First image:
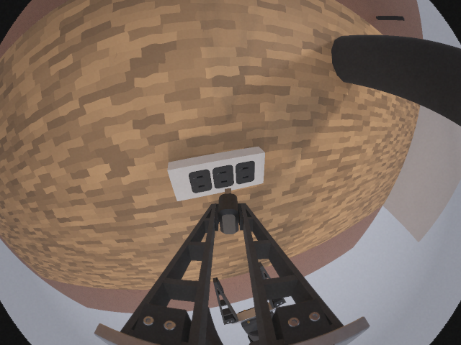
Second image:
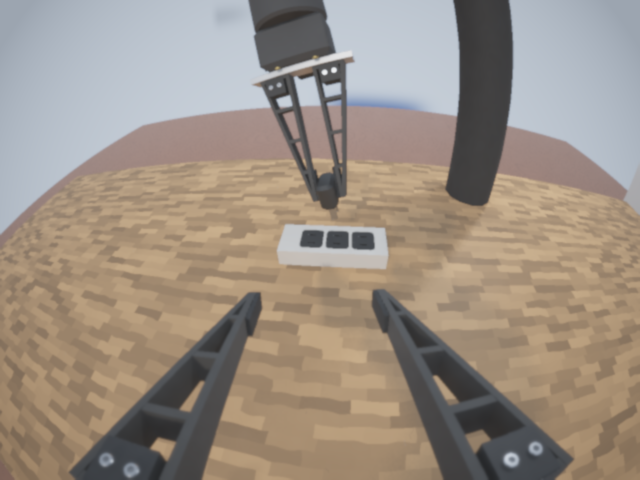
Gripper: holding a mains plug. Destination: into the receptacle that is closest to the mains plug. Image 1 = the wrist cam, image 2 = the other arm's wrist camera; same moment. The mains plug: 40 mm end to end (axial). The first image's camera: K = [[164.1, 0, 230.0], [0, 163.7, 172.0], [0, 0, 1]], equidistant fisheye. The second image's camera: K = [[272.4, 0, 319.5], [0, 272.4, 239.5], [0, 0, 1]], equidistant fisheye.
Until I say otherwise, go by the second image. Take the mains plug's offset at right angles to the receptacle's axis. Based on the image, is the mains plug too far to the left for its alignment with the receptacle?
Yes
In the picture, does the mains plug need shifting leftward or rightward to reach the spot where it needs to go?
It needs shifting rightward.
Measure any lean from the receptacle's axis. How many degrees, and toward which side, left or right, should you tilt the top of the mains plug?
14 degrees, right
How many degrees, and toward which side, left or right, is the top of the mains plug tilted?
14 degrees, left
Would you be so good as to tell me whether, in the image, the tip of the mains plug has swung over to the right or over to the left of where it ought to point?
It has swung 14° over to the right.
